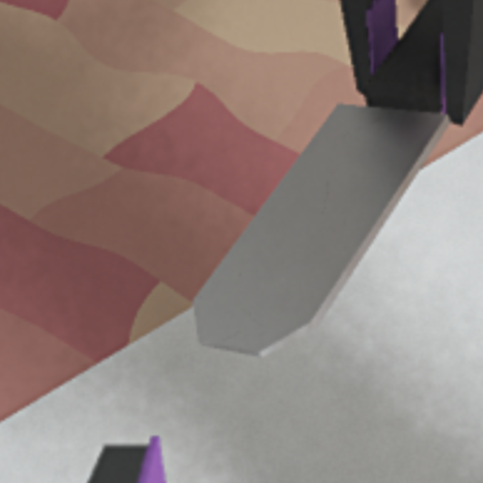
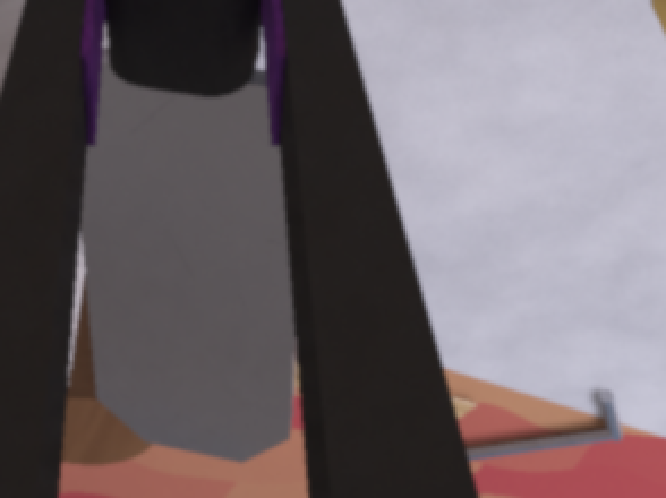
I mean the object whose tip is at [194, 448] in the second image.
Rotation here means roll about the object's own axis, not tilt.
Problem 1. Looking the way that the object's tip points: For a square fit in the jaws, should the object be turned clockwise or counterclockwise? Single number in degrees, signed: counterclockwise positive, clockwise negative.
13
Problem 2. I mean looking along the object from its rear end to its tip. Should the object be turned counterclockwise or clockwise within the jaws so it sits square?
Counterclockwise
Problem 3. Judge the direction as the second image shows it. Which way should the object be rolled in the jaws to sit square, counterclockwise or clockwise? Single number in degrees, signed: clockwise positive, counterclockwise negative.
-13
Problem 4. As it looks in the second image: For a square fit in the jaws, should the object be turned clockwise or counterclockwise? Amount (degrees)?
Counterclockwise, 13°
